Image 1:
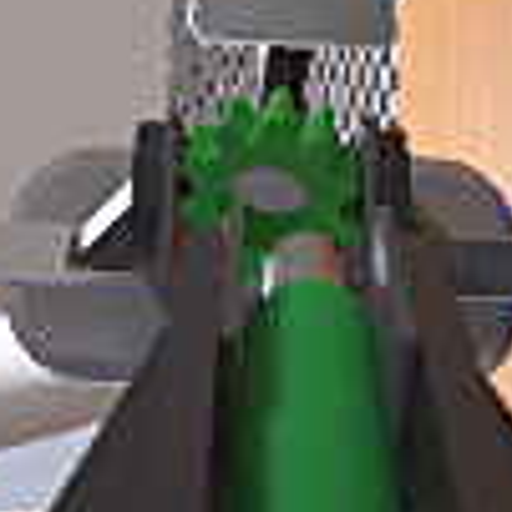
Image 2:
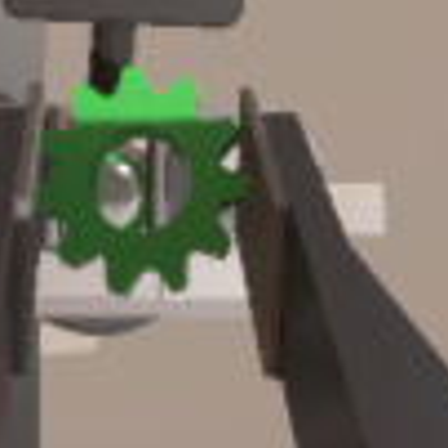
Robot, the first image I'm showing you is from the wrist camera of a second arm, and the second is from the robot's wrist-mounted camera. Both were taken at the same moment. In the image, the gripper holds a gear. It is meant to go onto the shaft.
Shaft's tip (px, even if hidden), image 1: (303, 265)
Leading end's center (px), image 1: (265, 210)
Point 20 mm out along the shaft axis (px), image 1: (299, 199)
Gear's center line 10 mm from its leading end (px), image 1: (273, 177)
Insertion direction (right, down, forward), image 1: [-0.02, 0.18, -0.98]
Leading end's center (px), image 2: (144, 188)
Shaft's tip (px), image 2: (106, 194)
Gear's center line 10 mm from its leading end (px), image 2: (139, 178)
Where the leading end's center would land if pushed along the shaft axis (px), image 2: (139, 194)
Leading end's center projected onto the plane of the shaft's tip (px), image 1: (265, 262)

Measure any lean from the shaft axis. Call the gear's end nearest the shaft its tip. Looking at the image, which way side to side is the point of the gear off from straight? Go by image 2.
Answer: Right

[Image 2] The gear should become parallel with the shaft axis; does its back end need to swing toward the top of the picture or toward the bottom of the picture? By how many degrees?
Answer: 4° down

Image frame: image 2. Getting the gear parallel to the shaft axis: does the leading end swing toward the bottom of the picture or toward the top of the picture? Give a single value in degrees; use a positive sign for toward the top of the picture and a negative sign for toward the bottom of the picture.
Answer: 4
